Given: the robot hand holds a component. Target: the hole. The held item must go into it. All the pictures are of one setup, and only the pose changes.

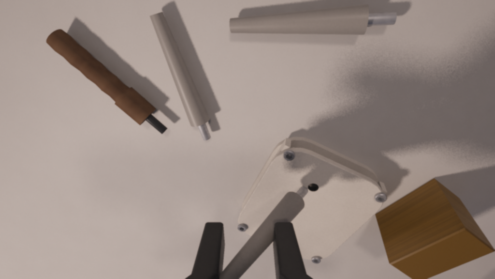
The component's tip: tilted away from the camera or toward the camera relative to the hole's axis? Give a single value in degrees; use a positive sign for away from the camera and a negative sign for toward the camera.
5
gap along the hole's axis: 2.1 mm

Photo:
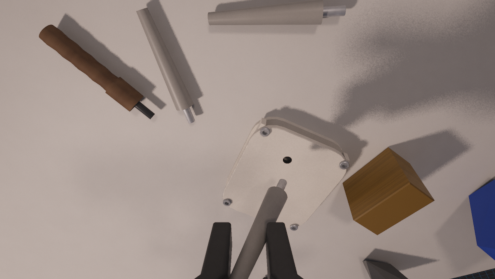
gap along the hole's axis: 21.7 mm
